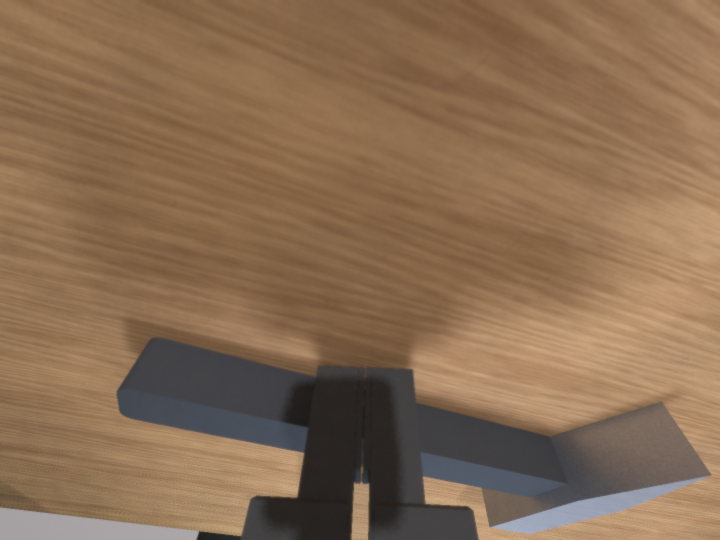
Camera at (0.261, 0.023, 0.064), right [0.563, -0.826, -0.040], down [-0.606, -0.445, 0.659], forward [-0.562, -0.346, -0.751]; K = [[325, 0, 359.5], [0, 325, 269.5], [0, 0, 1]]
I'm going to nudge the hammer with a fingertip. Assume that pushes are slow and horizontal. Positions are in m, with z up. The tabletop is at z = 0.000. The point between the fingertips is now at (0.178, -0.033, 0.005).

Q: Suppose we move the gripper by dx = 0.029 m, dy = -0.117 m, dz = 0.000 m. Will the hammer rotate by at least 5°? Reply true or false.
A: true

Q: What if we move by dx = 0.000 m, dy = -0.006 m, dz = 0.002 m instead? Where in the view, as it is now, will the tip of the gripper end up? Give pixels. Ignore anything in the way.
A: (378, 385)
